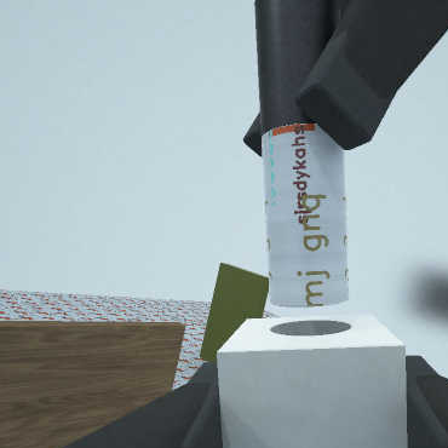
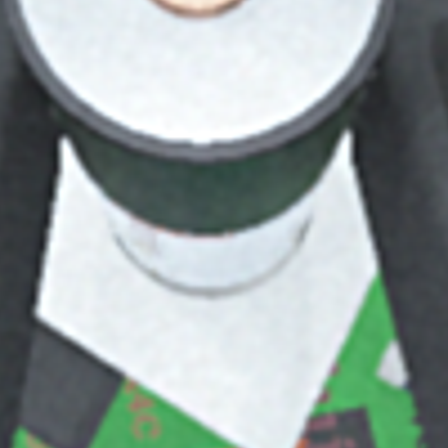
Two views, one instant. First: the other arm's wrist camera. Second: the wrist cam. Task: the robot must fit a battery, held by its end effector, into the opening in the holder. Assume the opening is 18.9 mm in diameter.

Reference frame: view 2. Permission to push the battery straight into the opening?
Yes. It's lined up and straight, so push it straight in.
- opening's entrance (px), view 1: [310, 327]
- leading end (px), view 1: [309, 302]
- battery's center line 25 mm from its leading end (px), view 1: [304, 191]
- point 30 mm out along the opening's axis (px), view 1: [304, 196]
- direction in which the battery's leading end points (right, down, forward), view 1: [0.05, 0.99, 0.09]
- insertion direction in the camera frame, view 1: [0.05, 0.99, 0.09]
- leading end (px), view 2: [205, 172]
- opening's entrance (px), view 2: [207, 184]
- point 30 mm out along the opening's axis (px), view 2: [205, 121]
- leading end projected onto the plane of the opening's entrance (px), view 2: [206, 182]
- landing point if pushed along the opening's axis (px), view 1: [310, 327]
